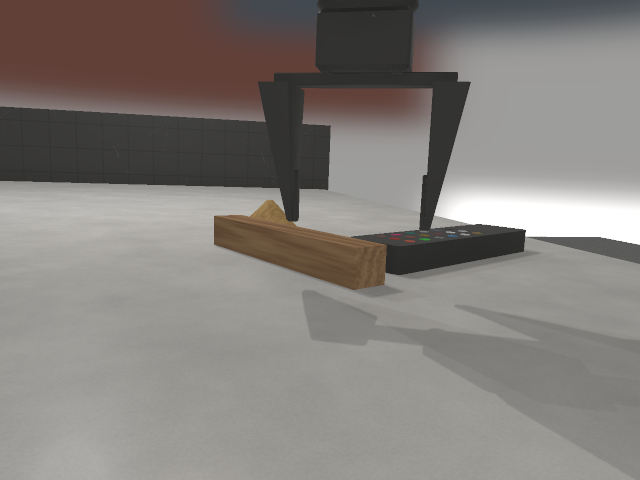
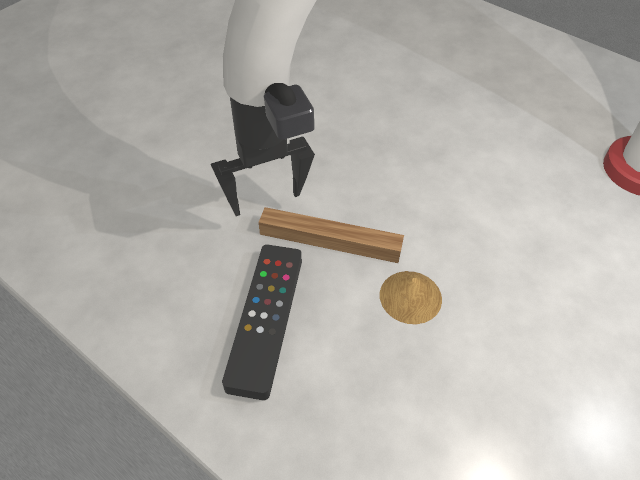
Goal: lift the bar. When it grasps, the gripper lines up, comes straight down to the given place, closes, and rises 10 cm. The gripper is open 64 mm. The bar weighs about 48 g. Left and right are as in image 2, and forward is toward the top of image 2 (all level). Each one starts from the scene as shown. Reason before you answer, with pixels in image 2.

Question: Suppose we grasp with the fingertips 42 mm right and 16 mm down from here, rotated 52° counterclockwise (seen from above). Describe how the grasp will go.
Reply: Open fingertips: [298, 235] and [312, 193]
Their height above the table: 17 mm
Way in: clear.
The fingers overlap it by 5 mm from their tips.
Width at the pads: 23 mm
Once gripped, the pads press on it about 10° from head-on.
Weight: about 48 g
Center of mass: [330, 234], 32 mm horizontally from the middle of where it's gripped
The pads can hold that.
Answer: It's held firmly, and lifts cleanly.

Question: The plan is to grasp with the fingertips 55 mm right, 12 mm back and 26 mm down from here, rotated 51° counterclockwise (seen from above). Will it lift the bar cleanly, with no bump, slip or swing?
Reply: Open fingertips: [309, 250] and [324, 207]
Their height above the table: 7 mm
Way in: clear.
The fingers overlap it by 15 mm from their tips.
Width at the pads: 22 mm
Once gripped, the pads press on it head-on.
Weight: about 48 g
Center of mass: [330, 234], 18 mm horizontally from the middle of where it's gripped
The pads can hold that.
Answer: Yes.
